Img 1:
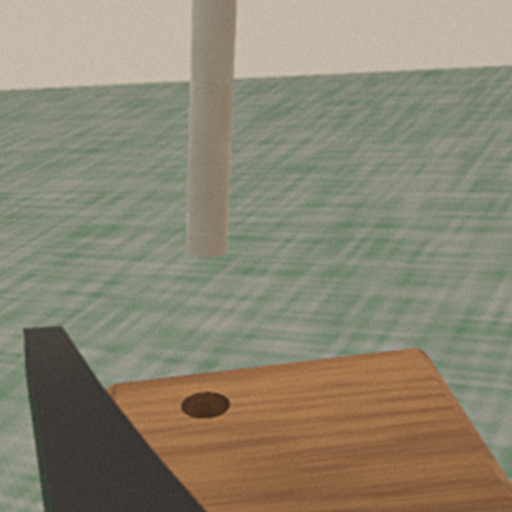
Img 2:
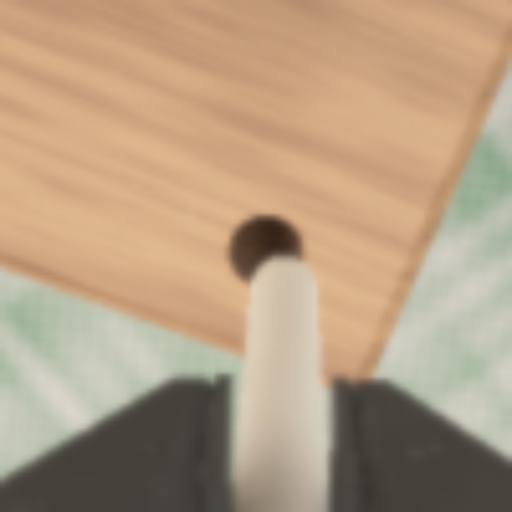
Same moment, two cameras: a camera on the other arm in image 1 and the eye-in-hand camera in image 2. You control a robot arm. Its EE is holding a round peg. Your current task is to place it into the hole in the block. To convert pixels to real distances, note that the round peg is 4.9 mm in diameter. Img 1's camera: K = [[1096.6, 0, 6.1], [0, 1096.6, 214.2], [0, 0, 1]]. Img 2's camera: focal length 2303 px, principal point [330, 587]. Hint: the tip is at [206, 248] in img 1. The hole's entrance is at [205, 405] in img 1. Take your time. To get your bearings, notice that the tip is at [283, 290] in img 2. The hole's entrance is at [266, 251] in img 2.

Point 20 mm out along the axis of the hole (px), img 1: [191, 271]
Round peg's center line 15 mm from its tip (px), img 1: [210, 134]
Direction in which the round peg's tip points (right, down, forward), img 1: [0.05, 0.90, 0.44]
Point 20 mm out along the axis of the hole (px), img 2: [282, 323]
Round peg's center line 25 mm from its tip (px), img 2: [282, 365]
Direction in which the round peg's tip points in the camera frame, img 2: [-0.02, -0.32, 0.95]
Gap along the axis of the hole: 24.9 mm
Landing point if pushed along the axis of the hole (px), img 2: [263, 203]
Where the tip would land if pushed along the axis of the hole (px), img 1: [222, 419]
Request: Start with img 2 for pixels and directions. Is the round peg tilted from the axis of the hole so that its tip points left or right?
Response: Right
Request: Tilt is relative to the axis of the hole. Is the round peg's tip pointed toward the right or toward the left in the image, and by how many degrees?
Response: Toward the right, 3°
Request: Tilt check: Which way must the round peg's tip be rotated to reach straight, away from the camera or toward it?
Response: The tip must be rotated 7° toward the camera.
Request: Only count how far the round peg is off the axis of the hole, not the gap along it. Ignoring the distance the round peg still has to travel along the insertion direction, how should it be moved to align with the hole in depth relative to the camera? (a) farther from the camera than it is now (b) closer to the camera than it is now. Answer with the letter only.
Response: a
